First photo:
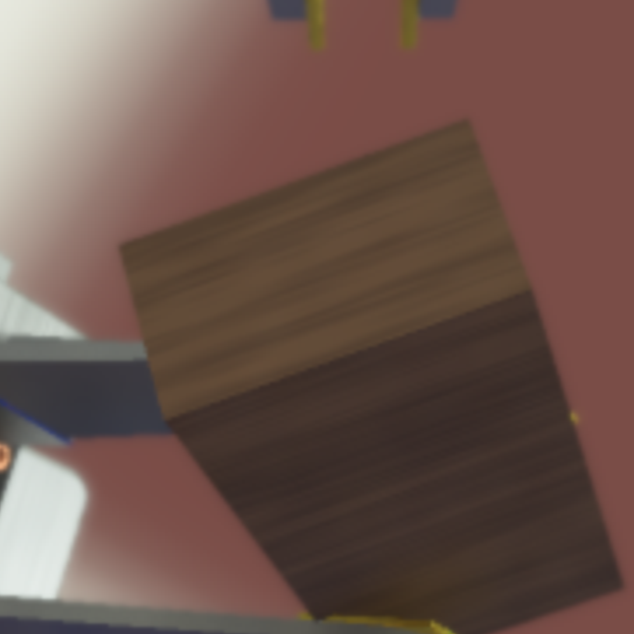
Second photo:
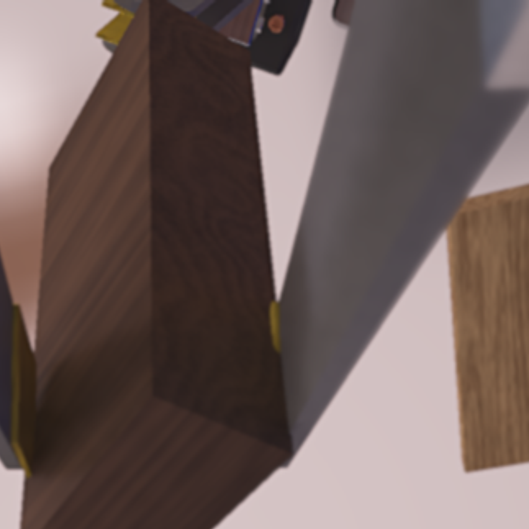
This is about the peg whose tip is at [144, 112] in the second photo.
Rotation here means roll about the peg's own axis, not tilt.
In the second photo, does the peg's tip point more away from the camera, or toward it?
away
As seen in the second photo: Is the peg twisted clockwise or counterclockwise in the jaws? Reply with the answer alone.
clockwise
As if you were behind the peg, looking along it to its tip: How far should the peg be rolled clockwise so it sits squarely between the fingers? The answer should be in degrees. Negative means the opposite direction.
-31
